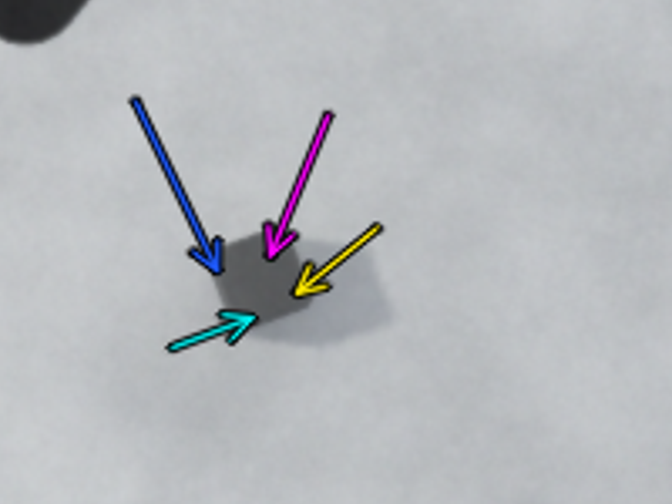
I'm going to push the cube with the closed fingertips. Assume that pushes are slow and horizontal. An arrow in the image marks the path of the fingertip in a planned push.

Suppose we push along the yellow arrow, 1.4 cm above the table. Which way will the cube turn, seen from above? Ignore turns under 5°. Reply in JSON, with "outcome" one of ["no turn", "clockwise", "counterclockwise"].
{"outcome": "clockwise"}
